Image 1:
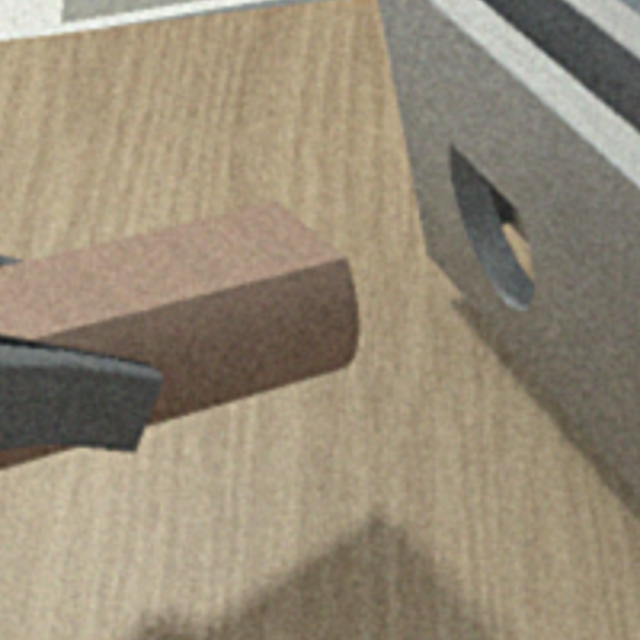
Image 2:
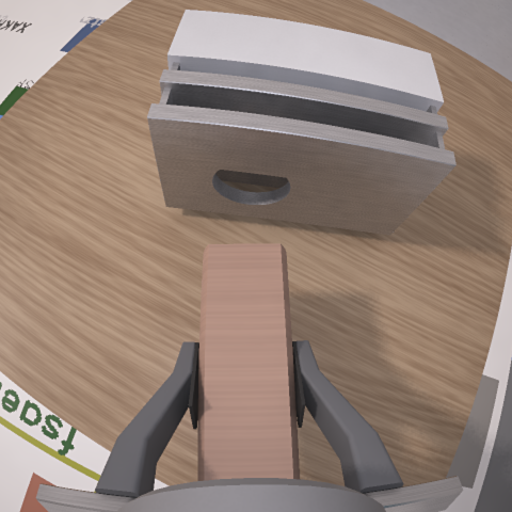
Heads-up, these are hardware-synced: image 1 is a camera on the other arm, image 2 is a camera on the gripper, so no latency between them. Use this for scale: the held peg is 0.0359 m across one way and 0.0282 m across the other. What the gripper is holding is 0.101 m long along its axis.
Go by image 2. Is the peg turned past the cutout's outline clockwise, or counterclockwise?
counterclockwise

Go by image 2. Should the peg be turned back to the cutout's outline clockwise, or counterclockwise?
clockwise

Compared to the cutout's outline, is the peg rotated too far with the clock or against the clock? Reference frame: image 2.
against

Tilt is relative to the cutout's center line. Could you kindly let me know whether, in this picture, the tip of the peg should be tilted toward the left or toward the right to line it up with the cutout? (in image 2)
The tip should be tilted toward the right.

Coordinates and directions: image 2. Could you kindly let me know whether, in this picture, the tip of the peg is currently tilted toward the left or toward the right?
The tip is tilted toward the left.

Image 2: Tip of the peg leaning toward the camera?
No

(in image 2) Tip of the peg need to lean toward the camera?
Yes

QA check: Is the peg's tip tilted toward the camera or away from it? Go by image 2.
The tip is tilted 9° away from the camera.

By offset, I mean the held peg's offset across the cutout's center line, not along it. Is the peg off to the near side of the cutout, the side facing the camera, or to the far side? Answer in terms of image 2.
near
